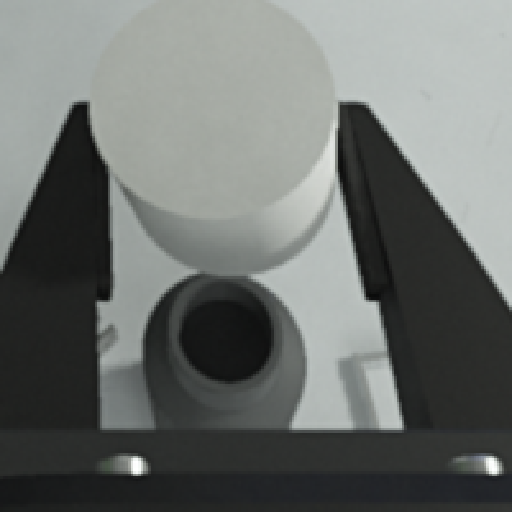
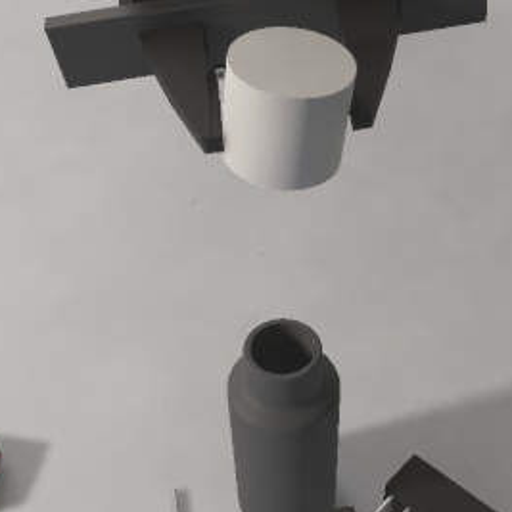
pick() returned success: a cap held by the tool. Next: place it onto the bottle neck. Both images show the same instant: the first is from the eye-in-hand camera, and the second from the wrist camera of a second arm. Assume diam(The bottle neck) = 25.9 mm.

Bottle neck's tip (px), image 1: [225, 330]
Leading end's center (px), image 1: [227, 169]
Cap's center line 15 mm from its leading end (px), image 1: [218, 131]
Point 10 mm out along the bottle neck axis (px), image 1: [226, 317]
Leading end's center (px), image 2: [281, 153]
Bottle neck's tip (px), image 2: [282, 348]
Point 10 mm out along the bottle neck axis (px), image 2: [281, 328]
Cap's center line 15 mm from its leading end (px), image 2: [287, 104]
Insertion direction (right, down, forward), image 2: [0.00, 0.66, 0.75]
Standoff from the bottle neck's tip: 0.084 m
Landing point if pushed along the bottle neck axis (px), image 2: [286, 351]
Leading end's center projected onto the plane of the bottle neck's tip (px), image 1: [219, 323]

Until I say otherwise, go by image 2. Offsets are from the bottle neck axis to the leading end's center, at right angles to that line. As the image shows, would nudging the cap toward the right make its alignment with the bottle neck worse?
Yes

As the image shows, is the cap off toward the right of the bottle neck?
Yes

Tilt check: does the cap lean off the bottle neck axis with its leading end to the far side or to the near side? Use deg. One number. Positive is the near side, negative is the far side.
+4

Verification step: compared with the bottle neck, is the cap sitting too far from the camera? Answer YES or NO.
NO

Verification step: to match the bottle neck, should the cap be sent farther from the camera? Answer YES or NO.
YES

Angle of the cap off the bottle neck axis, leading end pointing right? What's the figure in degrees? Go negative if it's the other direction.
-7

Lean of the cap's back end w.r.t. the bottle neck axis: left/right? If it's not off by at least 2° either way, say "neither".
Right

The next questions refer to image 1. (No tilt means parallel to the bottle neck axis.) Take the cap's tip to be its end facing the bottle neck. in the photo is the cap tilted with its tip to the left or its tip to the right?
right

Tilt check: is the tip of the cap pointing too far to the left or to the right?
right

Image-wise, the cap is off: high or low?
High

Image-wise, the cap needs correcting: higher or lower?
Lower
